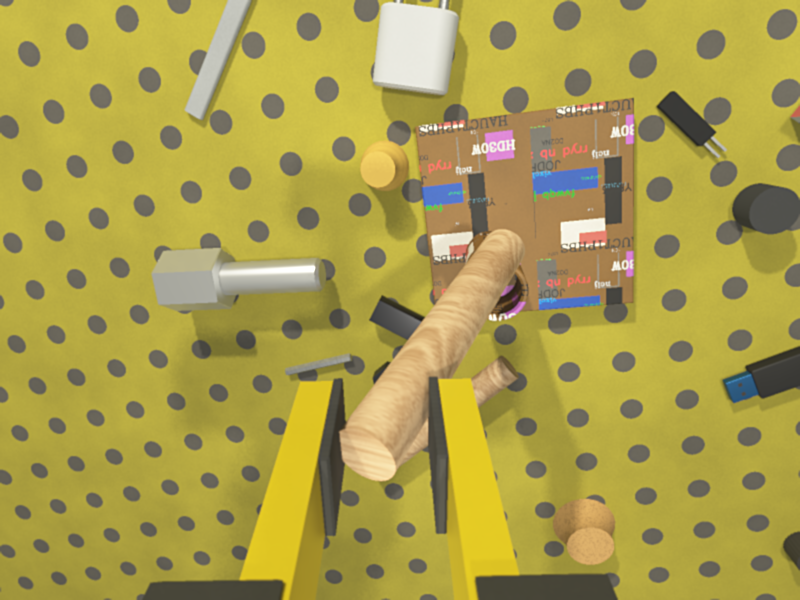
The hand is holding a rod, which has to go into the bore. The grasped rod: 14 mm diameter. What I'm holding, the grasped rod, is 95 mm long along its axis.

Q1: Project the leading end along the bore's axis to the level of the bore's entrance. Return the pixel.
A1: [502, 242]

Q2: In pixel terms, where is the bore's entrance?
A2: [496, 291]

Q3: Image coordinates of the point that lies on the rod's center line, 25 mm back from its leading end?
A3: [479, 285]

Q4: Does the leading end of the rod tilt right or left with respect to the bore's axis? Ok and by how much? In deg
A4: 20° right

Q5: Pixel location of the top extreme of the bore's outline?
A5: [498, 267]

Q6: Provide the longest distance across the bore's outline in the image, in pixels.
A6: 51

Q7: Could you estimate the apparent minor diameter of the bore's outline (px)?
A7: 47

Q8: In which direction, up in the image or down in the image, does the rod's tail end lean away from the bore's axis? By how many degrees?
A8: 15° down

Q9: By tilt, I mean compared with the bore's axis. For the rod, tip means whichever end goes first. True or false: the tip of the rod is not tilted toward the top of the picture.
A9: False

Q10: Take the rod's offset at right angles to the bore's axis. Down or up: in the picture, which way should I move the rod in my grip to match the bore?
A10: down

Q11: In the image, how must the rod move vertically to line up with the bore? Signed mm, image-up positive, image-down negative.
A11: -18.2 mm

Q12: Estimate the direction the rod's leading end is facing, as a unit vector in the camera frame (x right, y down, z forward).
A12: [0.44, -0.51, 0.74]

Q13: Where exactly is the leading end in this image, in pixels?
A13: [504, 248]

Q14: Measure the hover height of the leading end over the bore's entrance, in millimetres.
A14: 10.5

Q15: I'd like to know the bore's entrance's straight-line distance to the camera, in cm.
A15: 19.6 cm

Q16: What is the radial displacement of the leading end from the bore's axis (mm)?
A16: 18.2

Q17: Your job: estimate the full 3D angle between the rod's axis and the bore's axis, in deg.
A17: 25
